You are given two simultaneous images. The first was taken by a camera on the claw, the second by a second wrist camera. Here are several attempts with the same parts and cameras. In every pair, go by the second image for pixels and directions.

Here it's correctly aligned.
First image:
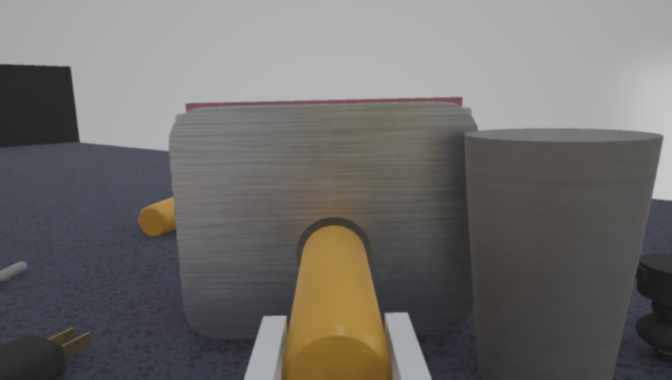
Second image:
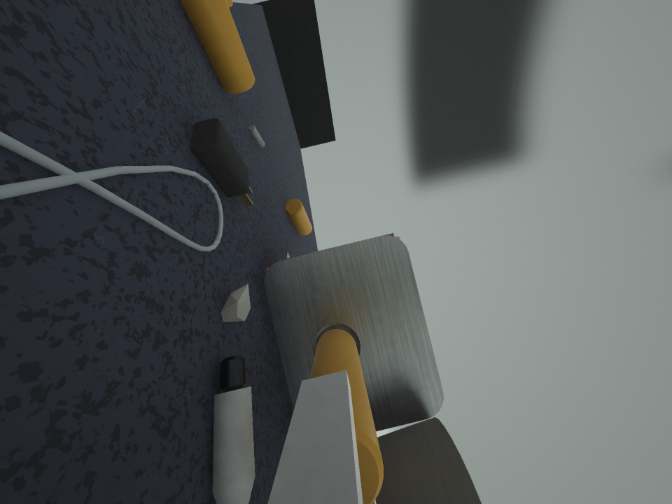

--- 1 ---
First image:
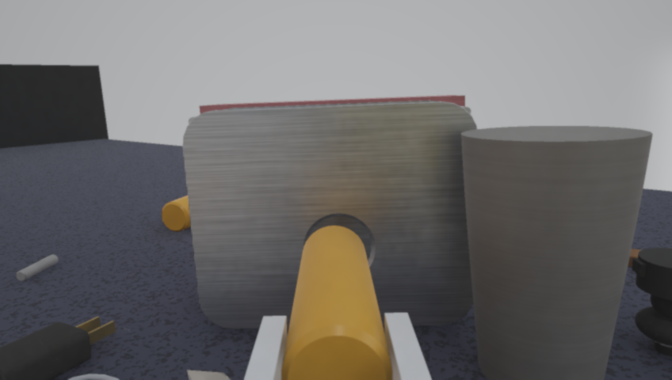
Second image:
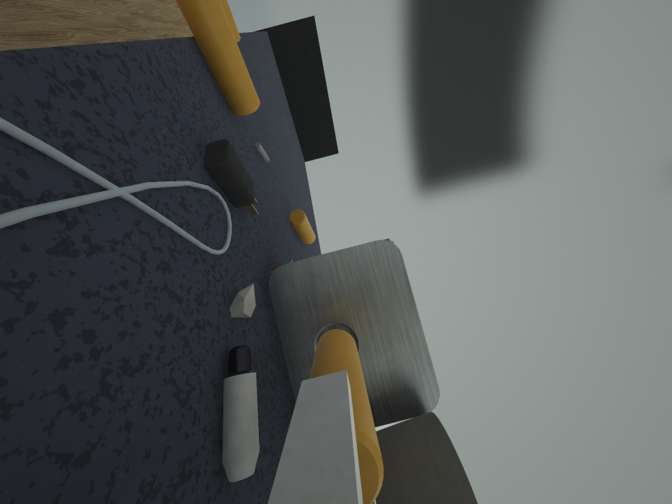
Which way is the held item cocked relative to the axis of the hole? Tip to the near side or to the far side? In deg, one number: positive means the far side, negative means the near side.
-2
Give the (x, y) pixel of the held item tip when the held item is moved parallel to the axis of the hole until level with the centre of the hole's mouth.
[337, 342]

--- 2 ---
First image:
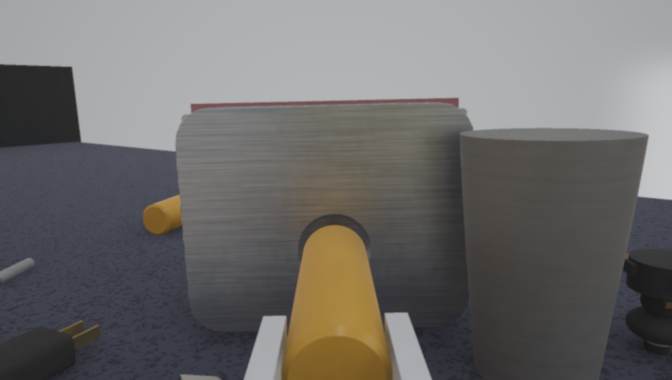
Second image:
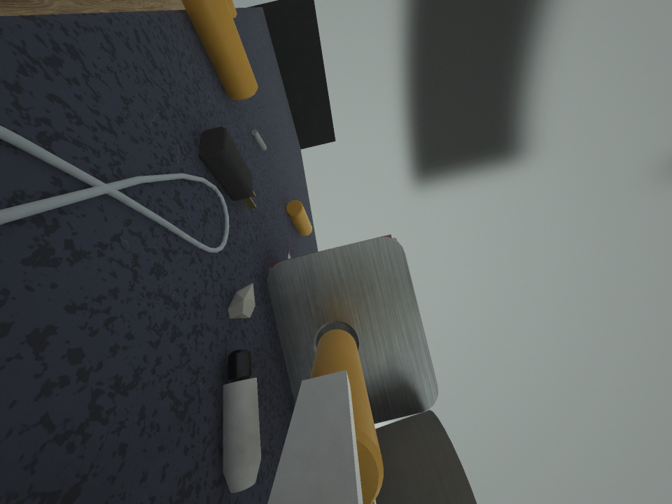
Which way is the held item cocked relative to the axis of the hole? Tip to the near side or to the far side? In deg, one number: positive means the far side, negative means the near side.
0
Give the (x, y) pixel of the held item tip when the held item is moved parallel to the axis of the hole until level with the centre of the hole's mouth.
[337, 343]

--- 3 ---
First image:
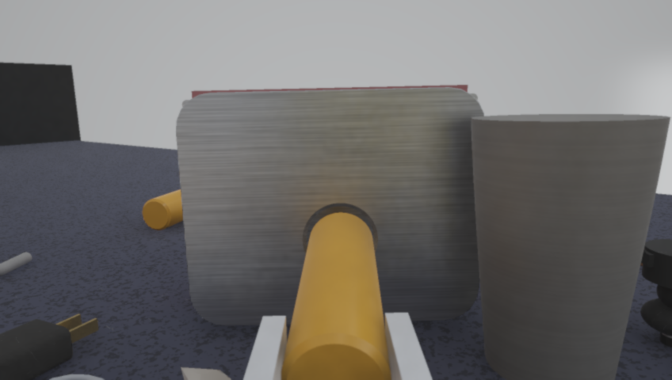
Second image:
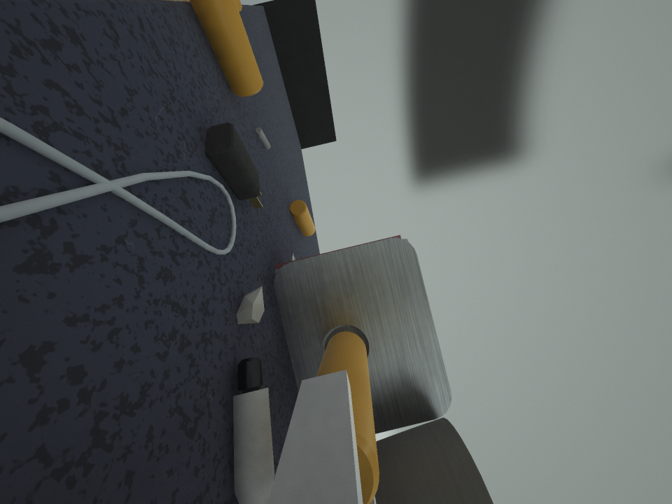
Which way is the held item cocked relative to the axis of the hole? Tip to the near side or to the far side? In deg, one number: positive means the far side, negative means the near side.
2
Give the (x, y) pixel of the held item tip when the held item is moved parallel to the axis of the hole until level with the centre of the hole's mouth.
[346, 348]
